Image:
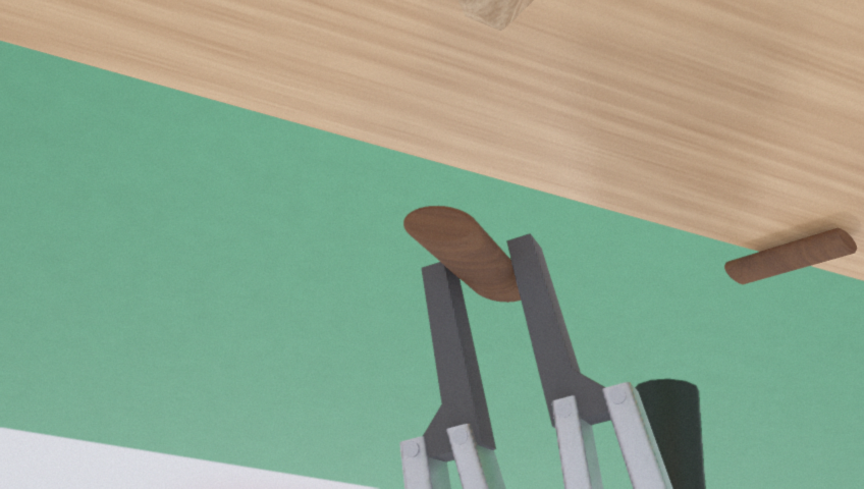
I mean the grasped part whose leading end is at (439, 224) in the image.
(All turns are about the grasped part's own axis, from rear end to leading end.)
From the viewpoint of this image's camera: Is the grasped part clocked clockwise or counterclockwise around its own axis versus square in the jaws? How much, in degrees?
26 degrees clockwise

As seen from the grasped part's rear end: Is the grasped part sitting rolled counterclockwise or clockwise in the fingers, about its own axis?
counterclockwise

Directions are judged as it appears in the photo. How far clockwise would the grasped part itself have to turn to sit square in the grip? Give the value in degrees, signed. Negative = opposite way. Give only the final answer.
-26

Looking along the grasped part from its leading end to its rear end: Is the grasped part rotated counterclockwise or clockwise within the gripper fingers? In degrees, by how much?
26 degrees clockwise
